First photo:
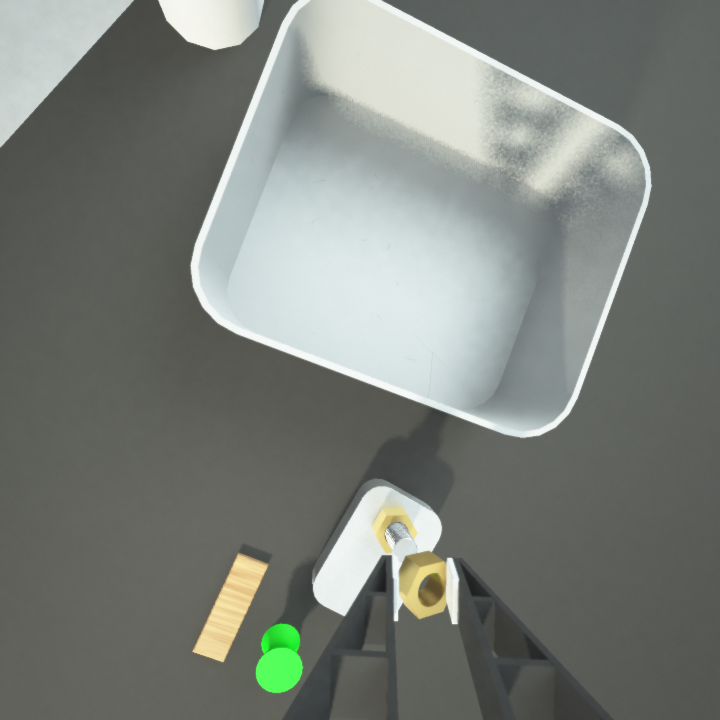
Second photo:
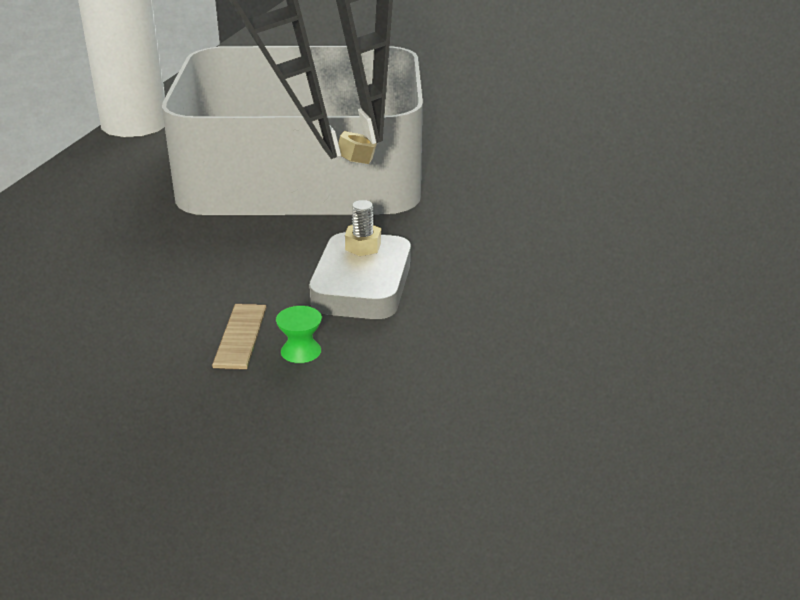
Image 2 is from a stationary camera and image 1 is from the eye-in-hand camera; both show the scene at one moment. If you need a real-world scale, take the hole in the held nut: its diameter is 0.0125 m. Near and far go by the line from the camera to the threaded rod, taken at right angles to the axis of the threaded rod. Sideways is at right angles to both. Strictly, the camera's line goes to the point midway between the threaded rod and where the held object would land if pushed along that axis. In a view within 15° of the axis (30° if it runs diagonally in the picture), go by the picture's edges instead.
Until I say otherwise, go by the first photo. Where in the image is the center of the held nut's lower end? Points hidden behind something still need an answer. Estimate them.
(416, 576)

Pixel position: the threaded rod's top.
(405, 550)

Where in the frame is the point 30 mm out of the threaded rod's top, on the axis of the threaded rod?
(424, 586)

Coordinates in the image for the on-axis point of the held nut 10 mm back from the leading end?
(431, 589)

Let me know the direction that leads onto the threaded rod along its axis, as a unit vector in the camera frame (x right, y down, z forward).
[-0.15, -0.03, 0.99]

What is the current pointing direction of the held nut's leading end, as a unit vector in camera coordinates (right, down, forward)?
[-0.44, -0.02, 0.90]

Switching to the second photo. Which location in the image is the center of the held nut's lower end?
(354, 156)

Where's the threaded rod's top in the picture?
(362, 204)

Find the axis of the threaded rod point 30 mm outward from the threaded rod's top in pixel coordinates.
(361, 155)

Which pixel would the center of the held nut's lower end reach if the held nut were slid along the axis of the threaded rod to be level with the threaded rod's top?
(355, 202)

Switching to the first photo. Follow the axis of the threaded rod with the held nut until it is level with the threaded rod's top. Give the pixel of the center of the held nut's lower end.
(399, 543)

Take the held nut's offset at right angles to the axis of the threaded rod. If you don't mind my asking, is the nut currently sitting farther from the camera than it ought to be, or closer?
closer

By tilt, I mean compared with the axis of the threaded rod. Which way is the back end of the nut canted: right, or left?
It's canted right.

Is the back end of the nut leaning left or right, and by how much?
Right, 16.1°
